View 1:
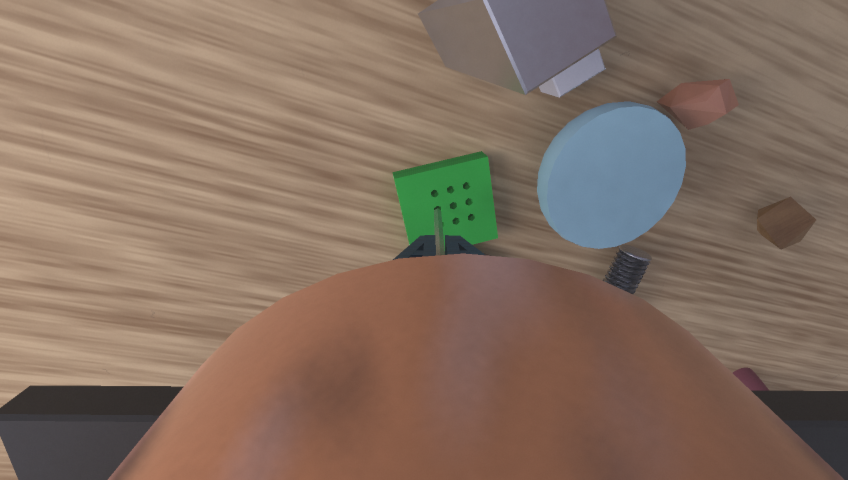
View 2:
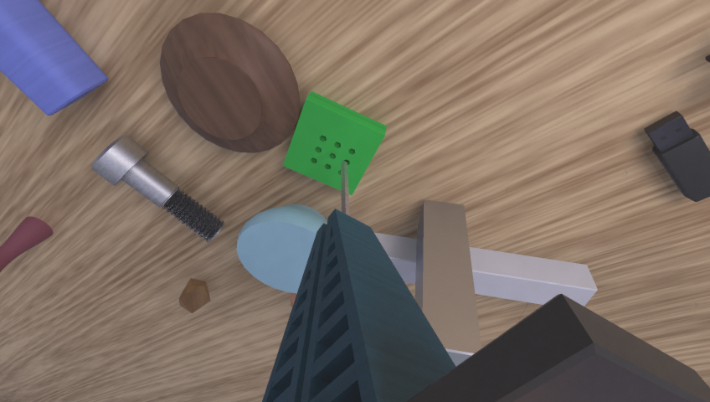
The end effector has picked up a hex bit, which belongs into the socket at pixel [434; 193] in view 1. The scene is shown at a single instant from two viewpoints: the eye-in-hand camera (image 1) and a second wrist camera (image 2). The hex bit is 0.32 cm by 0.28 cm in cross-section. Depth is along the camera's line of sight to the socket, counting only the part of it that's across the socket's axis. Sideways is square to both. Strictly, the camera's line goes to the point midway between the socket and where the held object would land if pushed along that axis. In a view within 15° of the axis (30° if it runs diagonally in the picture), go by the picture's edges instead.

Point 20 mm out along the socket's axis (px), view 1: (444, 211)
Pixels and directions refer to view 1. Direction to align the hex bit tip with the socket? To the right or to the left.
Right
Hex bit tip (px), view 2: (344, 163)
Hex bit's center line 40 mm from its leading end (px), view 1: (439, 248)
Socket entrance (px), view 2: (351, 151)
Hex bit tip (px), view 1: (437, 212)
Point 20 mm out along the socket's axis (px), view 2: (344, 175)
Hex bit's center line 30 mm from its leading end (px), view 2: (345, 203)
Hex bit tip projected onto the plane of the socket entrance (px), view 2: (349, 146)
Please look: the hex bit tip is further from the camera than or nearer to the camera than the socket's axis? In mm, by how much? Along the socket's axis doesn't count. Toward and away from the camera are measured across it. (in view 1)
Further, 1.3 mm
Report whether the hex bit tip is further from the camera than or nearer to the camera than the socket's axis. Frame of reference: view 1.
Further
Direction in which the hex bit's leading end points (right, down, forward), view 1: [0.01, -0.33, 0.94]
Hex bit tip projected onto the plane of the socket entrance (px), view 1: (430, 198)
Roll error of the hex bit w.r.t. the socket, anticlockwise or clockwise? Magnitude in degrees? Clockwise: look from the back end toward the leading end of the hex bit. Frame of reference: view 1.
Hard to tell from this view: somewhere between 29.0° clockwise and 4.0° anticlockwise. I'd look again from closer, or from another side.
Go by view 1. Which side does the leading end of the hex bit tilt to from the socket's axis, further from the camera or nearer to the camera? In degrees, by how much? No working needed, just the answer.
Further, 10.2°
